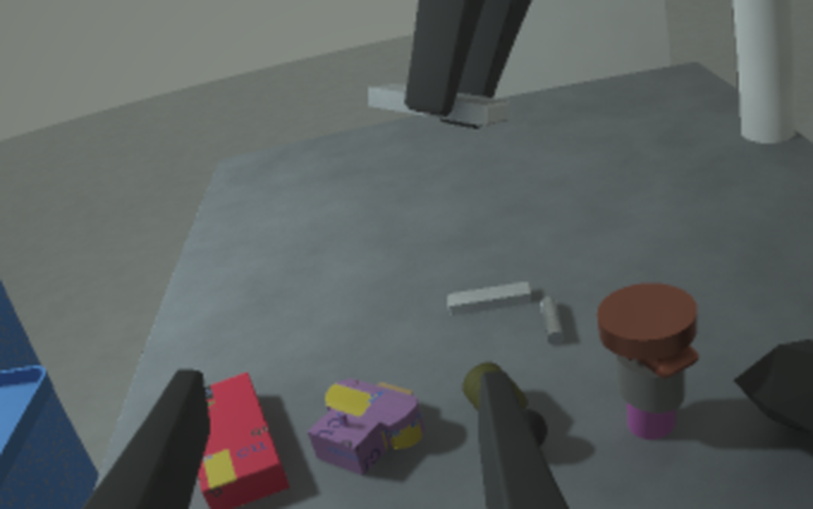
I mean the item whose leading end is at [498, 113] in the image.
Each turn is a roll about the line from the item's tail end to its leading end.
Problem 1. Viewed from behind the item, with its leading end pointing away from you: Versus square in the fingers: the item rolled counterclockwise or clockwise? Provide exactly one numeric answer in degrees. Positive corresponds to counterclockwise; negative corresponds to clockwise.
-19.7

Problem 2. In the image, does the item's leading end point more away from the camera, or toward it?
Toward
